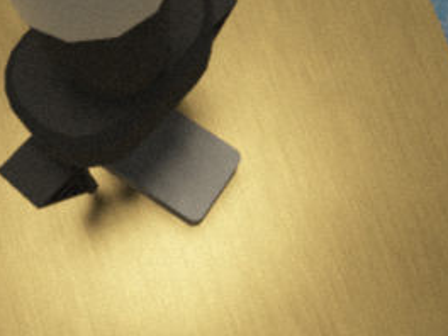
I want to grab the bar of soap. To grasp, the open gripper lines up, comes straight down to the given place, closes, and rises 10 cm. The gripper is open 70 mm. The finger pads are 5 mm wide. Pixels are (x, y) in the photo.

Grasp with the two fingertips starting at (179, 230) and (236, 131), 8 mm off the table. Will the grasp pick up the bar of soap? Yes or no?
Yes
